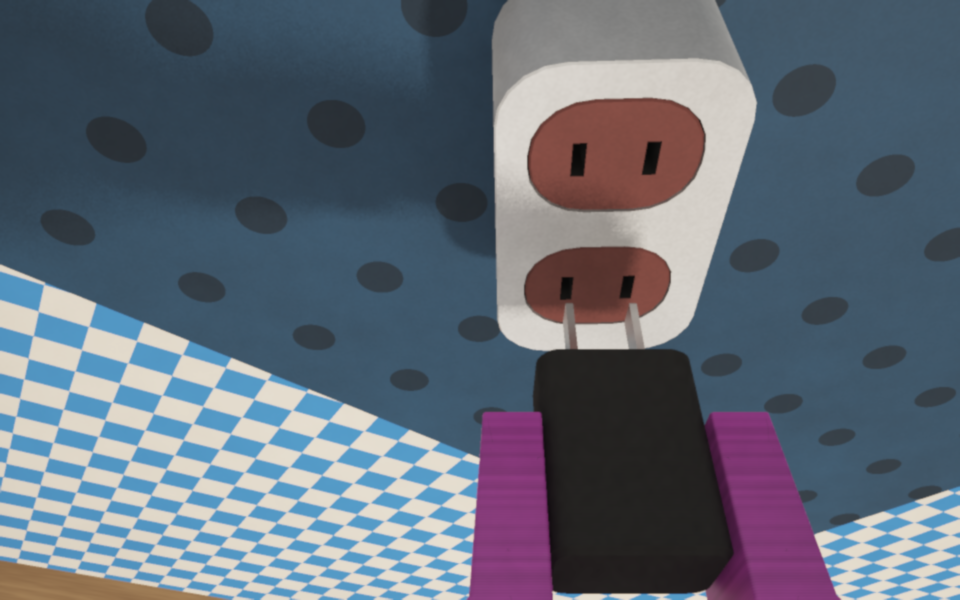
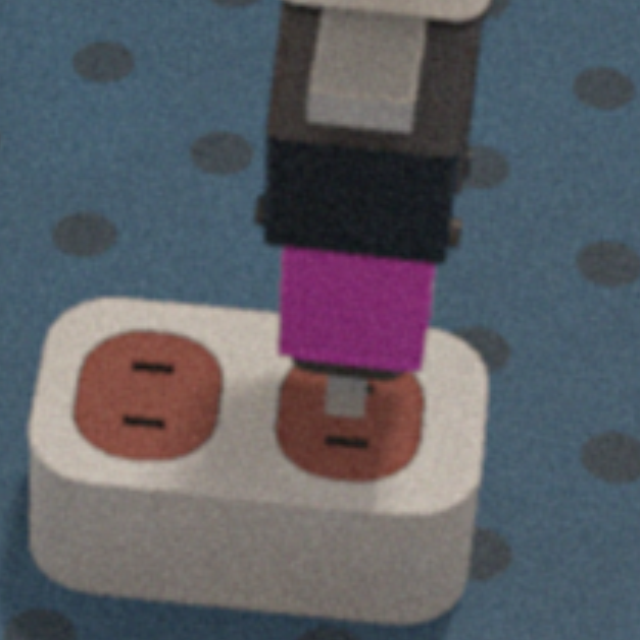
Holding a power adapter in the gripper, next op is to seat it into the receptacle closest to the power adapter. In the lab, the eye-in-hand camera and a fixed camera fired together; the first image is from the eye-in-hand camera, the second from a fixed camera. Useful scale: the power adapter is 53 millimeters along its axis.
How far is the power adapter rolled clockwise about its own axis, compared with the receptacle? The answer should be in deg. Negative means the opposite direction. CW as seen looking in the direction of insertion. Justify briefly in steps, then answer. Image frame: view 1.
Across its tip, its midline runs from (564, 311) to (633, 311)
Matched to the receptacle, that would run from (563, 312) to (633, 311)
So it's rolled about 2° clockwise
Final answer: 2
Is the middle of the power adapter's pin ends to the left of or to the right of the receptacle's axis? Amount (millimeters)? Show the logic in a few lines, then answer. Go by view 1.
Tip at (598, 311), receptacle at (596, 287)
Gap along the axis ≈ 7.0 mm
Pushed straight in, it lands at (595, 286)
Its miss has a component of 1.1 px to the left
Scale that way ≈ 4.82 px/mm
Offset = 1.1 / 4.82 = 0.2 mm
Final answer: Left, 0.2 mm
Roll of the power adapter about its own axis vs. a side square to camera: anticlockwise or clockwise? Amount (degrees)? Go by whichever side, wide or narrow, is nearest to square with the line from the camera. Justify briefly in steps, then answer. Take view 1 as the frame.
Across its tip, its midline runs from (564, 311) to (633, 311)
Square to the camera, that would run from (564, 316) to (634, 307)
So it's rolled about 12° clockwise
Final answer: Clockwise, 12°
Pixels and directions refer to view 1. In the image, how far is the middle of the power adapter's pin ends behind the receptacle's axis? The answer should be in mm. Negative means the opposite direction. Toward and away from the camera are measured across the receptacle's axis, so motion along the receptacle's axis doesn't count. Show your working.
View 1: tip at (598, 311), receptacle at (596, 287)
View 2: tip at (348, 386), receptacle at (350, 414)
Let g be the gap along the axis, d the offset away from view 1's camera, and s the offset to the right in view 1
s ≈ -0.2 mm
In view 1 it looks 4.9 mm out along the axis: 0.76 g + 0.65 d = 4.9
In view 2 it looks -0.6 mm across the axis (right is positive): 0.99 d - 0.17 s = -0.6
Solving: g = 7.0 mm, d = -0.6 mm
Final answer: -0.6
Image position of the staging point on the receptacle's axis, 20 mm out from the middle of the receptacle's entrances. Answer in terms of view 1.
(607, 365)
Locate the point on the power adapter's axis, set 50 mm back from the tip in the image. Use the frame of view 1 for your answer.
(632, 555)
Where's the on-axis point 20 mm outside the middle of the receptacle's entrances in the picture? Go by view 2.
(357, 331)
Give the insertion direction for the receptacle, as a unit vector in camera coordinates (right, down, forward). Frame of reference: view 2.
[0.00, 0.66, 0.75]
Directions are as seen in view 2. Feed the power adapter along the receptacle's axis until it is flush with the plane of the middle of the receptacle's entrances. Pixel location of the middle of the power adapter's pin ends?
(346, 415)
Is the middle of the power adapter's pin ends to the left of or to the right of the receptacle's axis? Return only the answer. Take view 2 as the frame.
Left
